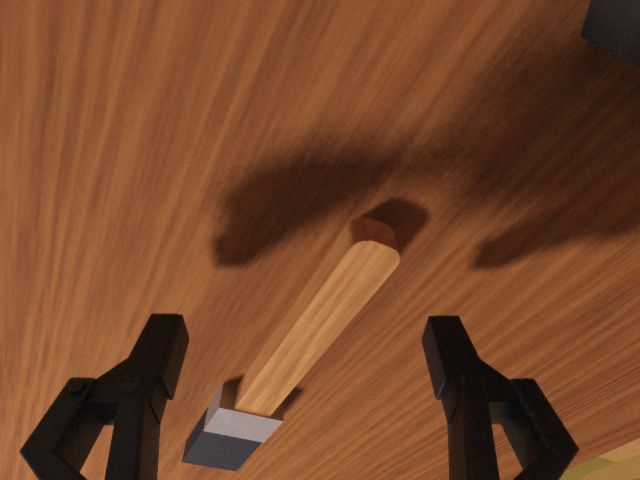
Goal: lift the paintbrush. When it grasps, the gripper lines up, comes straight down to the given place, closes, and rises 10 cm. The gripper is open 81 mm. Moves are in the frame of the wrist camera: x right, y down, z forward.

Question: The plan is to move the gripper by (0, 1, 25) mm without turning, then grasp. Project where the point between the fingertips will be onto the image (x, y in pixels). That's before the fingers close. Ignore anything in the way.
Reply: (308, 315)

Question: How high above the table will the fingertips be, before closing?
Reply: 3 mm

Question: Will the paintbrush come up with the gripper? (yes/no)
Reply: yes
